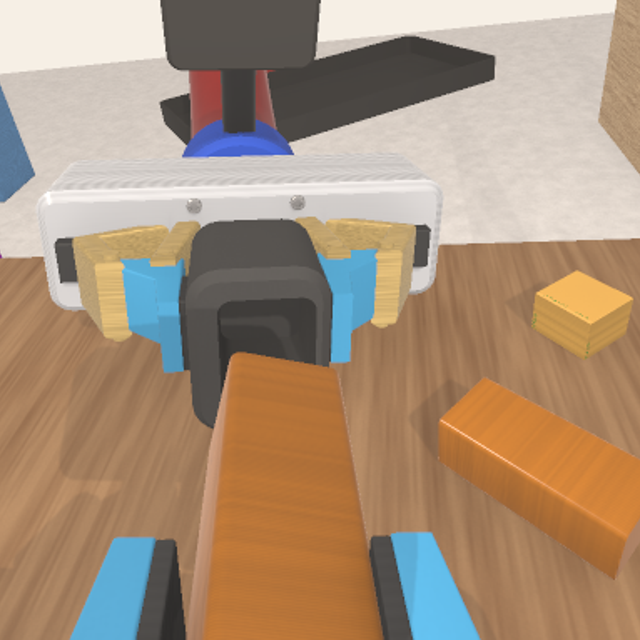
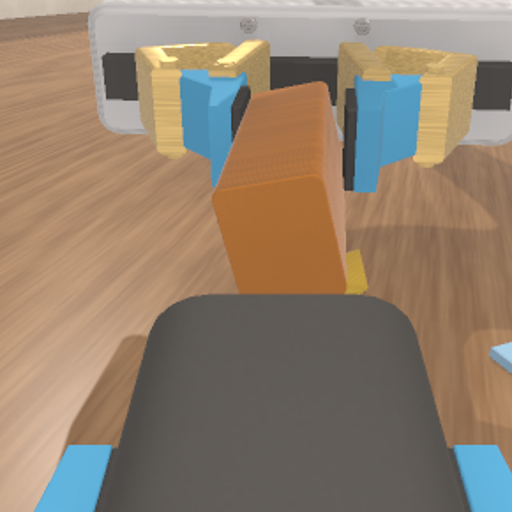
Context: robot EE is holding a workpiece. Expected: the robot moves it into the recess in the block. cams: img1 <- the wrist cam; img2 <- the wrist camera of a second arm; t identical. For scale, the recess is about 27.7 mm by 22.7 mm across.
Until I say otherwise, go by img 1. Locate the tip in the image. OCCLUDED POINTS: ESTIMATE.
(272, 413)
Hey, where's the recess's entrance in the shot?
(267, 352)
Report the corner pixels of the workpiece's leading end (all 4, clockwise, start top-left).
(232, 349), (341, 368), (308, 470), (207, 455)
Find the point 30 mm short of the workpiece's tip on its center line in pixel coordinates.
(273, 559)
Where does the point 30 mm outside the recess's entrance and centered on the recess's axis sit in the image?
(280, 438)
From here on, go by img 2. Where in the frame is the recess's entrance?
(269, 406)
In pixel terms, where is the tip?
(280, 245)
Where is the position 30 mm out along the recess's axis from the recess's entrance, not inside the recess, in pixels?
(272, 271)
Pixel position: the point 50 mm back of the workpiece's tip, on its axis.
(296, 137)
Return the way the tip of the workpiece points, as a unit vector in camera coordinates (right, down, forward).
[-0.08, 0.37, -0.92]
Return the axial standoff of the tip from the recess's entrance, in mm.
29.8 mm
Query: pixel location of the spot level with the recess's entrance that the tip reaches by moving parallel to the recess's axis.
(280, 375)
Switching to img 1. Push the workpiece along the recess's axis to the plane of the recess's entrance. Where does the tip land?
(261, 331)
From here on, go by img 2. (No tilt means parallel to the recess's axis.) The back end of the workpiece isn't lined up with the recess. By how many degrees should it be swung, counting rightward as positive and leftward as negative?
-5°
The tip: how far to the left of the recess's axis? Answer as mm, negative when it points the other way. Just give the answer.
-1.3
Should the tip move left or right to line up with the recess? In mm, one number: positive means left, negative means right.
1.3
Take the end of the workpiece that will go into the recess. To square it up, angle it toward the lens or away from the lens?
Away from the lens
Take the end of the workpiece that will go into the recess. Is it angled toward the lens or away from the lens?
Toward the lens
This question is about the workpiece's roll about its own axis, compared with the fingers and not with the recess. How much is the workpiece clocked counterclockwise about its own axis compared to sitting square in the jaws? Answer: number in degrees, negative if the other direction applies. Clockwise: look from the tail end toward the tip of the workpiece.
-13
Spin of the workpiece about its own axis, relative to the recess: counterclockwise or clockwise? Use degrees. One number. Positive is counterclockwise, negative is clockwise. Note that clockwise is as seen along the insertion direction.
-13
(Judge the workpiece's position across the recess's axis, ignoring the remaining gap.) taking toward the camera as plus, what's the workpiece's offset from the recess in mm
+5.7 mm
